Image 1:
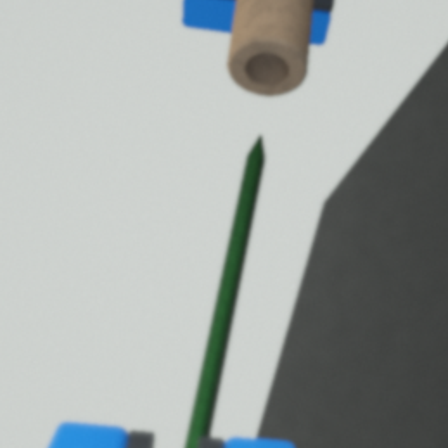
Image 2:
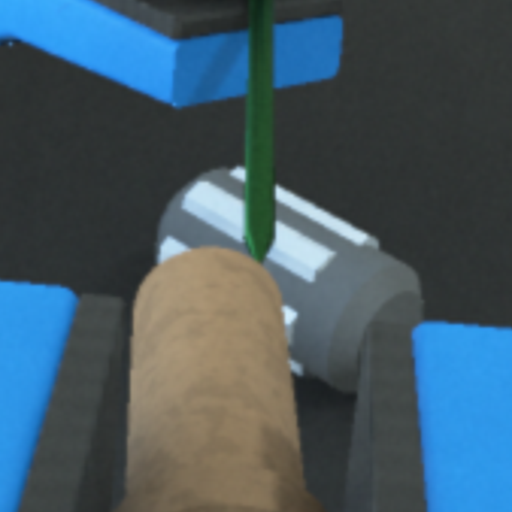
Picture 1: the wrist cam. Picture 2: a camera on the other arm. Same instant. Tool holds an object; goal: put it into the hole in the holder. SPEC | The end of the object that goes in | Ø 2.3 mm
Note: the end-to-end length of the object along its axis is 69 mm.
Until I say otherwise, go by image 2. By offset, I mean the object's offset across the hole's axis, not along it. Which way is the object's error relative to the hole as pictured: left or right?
Right
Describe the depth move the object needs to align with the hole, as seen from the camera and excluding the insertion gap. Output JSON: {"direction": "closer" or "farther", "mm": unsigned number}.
{"direction": "closer", "mm": 1}
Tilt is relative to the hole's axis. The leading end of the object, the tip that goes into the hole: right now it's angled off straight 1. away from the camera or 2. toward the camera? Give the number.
1
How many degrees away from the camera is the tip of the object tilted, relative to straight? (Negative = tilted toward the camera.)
3°
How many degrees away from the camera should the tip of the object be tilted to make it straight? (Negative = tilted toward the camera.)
-3°
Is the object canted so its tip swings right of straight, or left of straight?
Left
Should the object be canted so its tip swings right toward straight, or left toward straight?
Right
